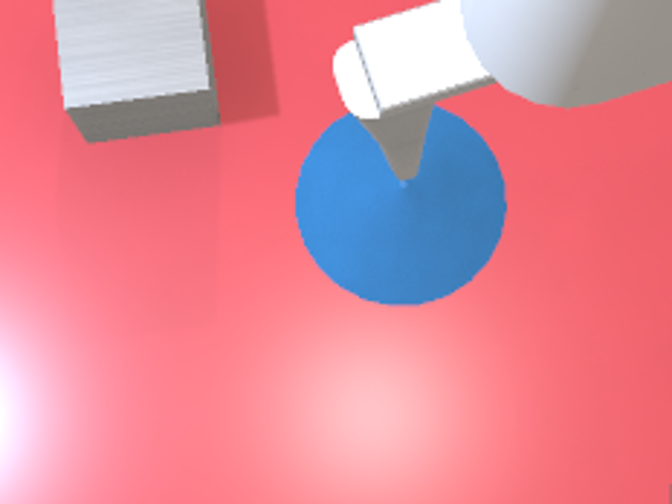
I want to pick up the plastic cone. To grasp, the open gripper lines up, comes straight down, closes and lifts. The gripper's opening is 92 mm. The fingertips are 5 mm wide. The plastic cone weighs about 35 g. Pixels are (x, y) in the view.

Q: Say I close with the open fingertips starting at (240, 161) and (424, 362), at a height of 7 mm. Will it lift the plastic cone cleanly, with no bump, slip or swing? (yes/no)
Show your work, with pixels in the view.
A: Way in: clear.
Between the pads: nothing. They close 2 mm short of it.
Answer: no
